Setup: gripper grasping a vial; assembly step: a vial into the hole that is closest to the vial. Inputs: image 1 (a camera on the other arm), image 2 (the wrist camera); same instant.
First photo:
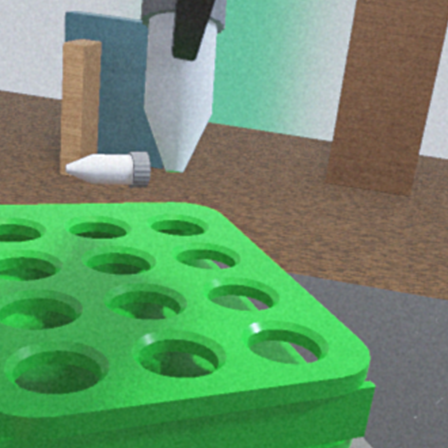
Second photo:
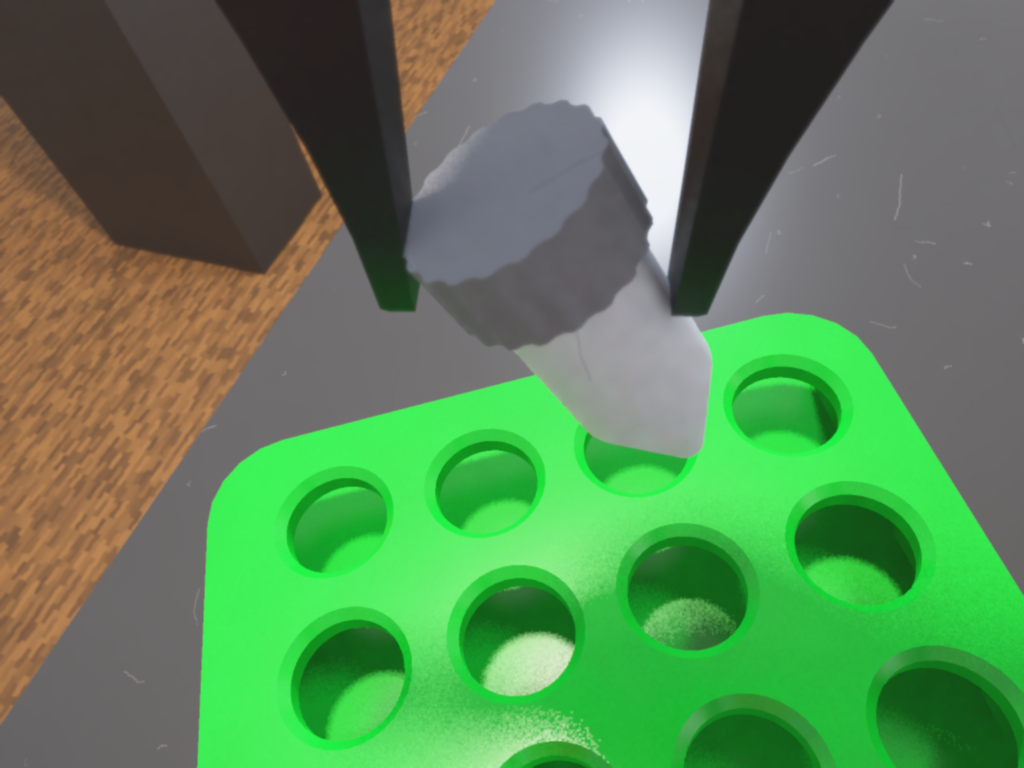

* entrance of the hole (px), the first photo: [145, 300]
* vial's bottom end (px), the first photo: [174, 171]
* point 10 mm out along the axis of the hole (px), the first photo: [147, 272]
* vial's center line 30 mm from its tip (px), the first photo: [180, 72]
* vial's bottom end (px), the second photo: [687, 443]
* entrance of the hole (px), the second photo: [686, 587]
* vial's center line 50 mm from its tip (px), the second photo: [524, 224]
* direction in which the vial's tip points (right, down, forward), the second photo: [0.51, 0.53, 0.68]
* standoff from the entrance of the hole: 43.6 mm
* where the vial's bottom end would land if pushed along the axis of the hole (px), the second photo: [682, 559]
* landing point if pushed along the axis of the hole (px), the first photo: [163, 300]
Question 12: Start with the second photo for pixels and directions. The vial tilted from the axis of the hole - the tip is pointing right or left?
right
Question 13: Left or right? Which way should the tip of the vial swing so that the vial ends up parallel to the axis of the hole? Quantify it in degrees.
left, 22°
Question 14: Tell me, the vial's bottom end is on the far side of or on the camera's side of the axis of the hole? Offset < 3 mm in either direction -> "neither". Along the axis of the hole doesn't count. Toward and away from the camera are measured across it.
far side
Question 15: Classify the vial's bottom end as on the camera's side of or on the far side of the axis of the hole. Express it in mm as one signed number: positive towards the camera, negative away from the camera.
-5.7
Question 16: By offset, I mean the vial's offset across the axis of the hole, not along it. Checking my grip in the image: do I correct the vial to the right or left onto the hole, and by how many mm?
Right, 1.0 mm
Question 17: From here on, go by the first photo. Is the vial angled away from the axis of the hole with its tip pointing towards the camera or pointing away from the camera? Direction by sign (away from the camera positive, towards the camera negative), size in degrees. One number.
-22
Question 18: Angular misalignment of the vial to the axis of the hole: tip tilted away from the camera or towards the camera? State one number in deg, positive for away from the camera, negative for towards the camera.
-22
